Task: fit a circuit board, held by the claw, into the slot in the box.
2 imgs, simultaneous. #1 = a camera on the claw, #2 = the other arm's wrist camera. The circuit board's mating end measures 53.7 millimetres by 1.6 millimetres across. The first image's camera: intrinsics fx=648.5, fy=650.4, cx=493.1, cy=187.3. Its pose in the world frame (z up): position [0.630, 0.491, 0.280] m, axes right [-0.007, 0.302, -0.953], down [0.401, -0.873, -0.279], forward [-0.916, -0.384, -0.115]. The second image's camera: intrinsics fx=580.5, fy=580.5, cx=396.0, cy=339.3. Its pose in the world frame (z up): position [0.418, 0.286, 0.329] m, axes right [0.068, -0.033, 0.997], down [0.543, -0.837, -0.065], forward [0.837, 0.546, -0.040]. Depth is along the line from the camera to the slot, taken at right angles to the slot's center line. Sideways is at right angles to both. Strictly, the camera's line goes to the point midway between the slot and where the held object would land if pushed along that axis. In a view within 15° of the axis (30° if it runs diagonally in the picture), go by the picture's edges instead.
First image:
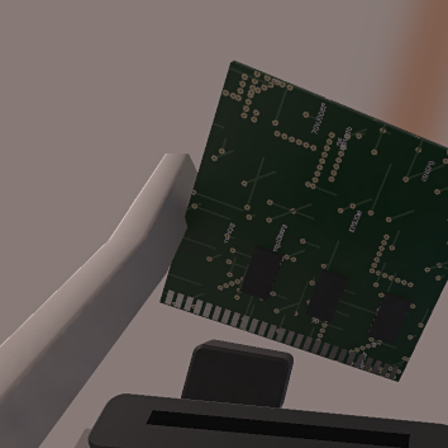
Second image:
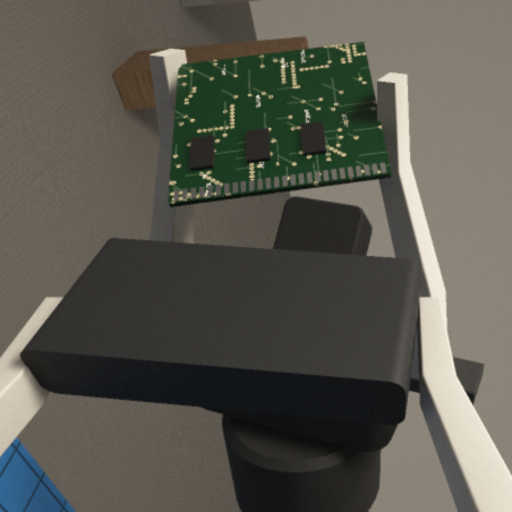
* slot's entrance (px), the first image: (281, 429)
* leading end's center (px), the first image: (283, 342)
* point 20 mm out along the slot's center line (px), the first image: (279, 370)
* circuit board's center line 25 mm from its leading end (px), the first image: (320, 249)
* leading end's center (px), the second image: (281, 190)
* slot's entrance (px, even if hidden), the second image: (263, 265)
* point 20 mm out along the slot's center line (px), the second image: (284, 218)
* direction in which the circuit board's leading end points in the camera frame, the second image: [0.15, 0.84, -0.52]
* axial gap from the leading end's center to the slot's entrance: 14.4 mm
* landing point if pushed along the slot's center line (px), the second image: (264, 224)
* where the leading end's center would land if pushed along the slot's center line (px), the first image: (285, 383)
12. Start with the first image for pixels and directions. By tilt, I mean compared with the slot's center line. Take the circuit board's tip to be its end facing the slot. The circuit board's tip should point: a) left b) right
b
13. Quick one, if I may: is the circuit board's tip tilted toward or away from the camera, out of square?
Toward
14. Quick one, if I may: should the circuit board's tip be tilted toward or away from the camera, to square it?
Away
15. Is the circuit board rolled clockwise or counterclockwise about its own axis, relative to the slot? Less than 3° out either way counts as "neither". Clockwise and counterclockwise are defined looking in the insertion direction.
neither
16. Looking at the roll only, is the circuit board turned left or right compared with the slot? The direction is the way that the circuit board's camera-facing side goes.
left
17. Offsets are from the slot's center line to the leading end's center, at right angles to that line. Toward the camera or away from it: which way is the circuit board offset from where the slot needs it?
Away
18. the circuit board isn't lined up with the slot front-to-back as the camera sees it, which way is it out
back, away from the camera
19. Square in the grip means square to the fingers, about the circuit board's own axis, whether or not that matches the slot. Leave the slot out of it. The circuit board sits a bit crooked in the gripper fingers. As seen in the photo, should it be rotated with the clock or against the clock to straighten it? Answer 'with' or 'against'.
with
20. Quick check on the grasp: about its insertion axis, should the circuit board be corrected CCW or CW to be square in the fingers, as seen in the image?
CW
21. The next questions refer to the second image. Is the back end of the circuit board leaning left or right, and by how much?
Left, 19°
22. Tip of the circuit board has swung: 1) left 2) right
2
